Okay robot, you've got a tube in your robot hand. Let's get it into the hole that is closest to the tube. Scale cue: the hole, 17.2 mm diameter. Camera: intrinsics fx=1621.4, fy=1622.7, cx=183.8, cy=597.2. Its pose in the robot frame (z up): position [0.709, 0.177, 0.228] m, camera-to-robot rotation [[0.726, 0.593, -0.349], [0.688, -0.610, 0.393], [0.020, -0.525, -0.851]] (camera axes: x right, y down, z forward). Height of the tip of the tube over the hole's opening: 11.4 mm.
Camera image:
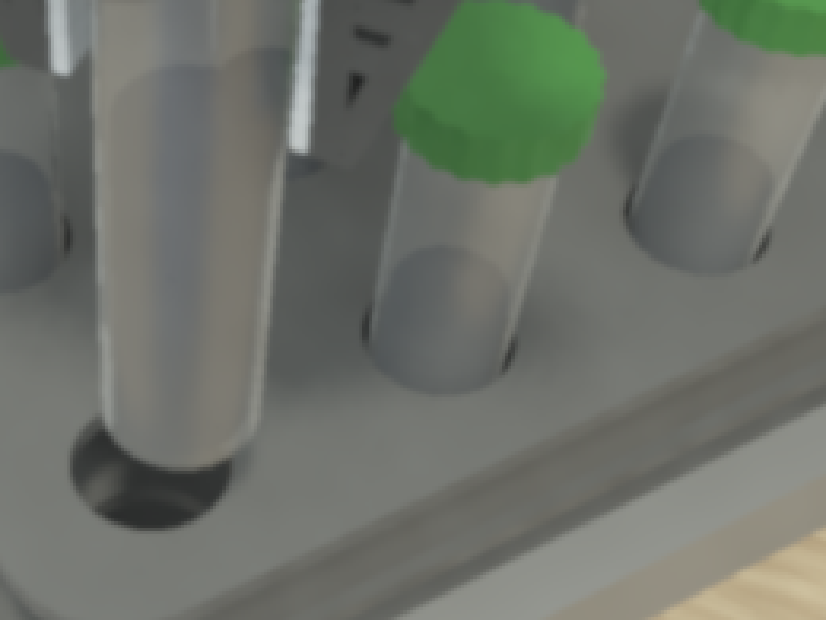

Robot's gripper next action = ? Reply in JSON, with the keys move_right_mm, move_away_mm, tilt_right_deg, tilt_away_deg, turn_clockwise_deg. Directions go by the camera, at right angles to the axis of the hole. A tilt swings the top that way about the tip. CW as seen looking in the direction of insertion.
{"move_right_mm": -3.0, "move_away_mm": 2.1, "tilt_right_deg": 0, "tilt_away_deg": -1, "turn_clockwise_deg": 0}

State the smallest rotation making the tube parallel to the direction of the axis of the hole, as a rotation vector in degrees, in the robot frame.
[1, 0, 0]

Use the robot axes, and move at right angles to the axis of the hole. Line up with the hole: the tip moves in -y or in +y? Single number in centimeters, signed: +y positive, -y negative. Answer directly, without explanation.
-0.05

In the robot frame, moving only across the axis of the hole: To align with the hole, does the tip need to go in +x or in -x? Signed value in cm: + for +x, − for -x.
-0.36
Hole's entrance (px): (150, 463)
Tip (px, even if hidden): (180, 412)
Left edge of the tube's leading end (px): (110, 411)
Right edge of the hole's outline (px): (232, 465)
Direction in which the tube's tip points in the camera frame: [-0.02, 0.53, 0.84]
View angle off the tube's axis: 39°
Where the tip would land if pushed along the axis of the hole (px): (178, 480)
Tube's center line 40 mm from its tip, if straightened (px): (190, 92)
